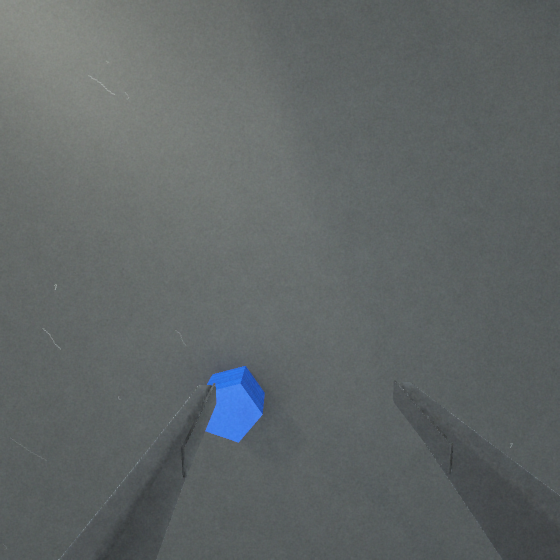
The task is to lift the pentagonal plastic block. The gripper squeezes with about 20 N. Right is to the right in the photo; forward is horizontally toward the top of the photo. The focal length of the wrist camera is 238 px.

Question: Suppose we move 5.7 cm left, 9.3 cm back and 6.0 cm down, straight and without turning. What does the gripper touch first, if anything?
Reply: Nothing

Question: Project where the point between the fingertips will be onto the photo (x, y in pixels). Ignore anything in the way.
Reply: (218, 461)

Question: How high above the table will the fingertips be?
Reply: 0.6 cm

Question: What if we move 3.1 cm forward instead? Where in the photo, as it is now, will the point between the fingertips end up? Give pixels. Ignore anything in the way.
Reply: (305, 325)
